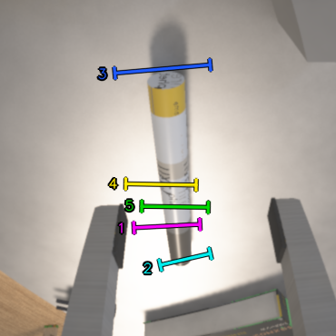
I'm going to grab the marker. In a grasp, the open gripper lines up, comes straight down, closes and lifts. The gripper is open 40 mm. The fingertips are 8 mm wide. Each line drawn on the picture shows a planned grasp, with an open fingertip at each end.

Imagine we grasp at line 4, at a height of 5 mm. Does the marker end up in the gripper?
Yes
